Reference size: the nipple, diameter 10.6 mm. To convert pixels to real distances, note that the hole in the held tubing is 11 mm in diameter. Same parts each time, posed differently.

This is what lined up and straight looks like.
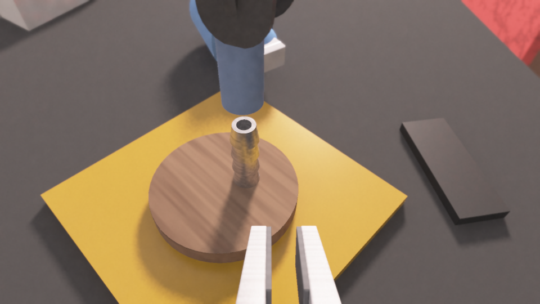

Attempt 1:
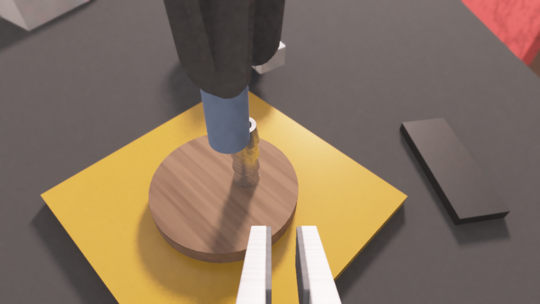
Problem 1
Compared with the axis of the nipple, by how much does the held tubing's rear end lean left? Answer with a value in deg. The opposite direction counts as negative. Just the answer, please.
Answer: 0
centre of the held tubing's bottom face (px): (229, 139)
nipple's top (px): (243, 124)
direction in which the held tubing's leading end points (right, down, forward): [-0.02, 0.67, 0.74]

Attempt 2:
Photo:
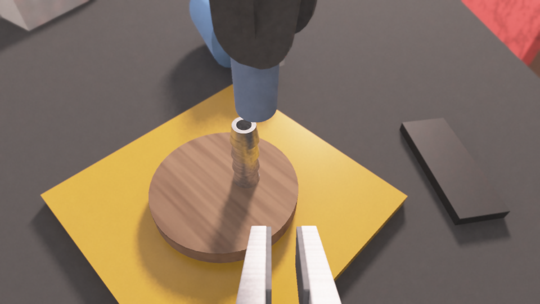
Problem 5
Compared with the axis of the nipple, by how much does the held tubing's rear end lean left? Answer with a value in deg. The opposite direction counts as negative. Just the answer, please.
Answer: 0
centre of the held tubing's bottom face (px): (256, 106)
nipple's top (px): (243, 124)
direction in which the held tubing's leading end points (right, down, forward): [-0.02, 0.54, 0.84]

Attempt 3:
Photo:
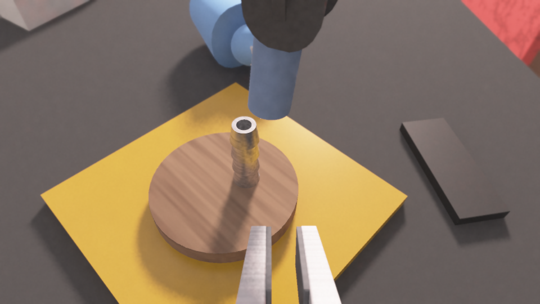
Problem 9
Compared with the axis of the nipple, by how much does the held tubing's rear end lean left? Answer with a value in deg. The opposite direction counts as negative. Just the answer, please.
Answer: -5
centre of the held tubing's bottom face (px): (269, 106)
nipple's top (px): (243, 124)
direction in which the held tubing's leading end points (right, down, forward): [-0.11, 0.69, 0.71]

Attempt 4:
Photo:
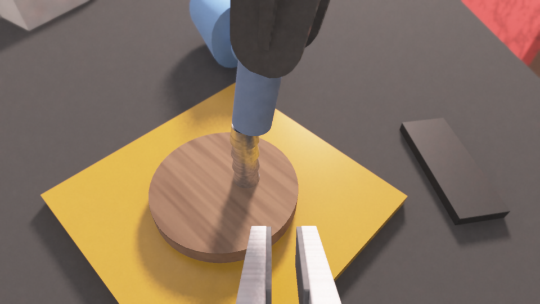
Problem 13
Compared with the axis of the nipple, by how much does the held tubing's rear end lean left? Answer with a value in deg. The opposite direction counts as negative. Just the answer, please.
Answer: -8
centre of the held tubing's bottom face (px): (251, 122)
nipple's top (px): (243, 124)
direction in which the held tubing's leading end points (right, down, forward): [-0.15, 0.68, 0.72]

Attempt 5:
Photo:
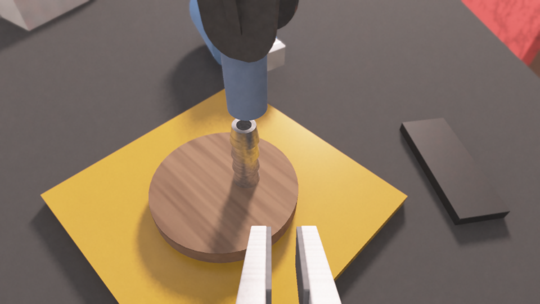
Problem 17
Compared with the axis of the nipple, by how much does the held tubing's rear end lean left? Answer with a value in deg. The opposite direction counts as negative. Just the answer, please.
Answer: 1
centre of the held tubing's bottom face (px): (247, 106)
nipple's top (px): (243, 124)
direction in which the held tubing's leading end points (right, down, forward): [0.00, 0.63, 0.77]

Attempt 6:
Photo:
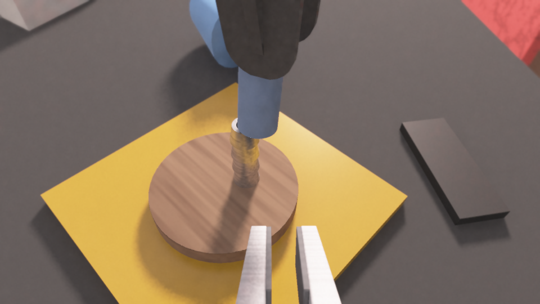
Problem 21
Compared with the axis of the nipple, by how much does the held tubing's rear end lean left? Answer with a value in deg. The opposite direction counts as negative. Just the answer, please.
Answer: -4
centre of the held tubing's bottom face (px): (257, 126)
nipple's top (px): (243, 124)
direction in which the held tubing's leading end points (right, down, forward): [-0.07, 0.74, 0.67]

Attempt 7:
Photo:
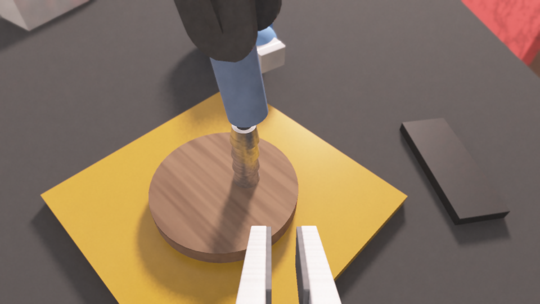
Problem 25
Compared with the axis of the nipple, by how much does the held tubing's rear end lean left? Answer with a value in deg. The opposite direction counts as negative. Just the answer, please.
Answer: 9
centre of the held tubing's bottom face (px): (248, 114)
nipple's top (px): (243, 124)
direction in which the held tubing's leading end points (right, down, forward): [0.14, 0.69, 0.71]
